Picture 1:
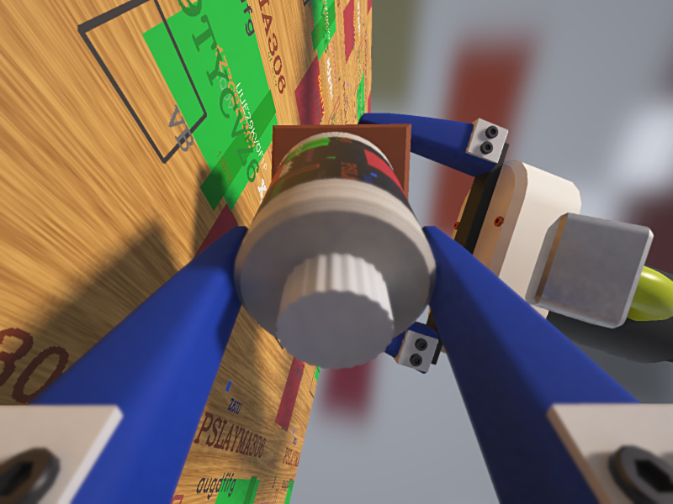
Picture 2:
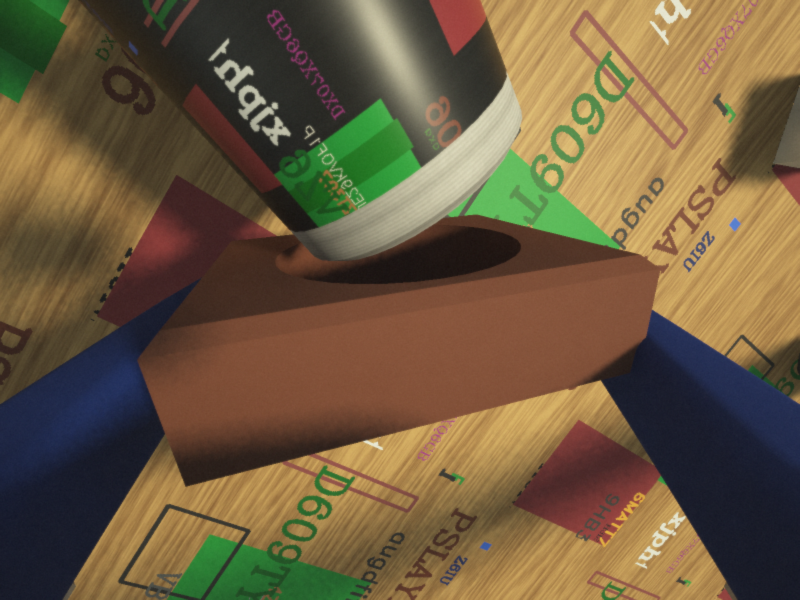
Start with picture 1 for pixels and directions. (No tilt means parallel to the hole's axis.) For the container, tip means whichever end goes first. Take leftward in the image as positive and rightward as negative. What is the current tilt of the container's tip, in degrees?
5°
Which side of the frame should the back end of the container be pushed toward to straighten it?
Left
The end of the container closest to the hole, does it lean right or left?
It leans left.
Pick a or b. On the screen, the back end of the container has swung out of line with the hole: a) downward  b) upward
a
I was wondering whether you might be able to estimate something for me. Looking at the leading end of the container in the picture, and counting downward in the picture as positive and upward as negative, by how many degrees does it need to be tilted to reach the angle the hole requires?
+33°
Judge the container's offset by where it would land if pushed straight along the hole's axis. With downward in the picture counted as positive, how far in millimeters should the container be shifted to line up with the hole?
+3.3 mm
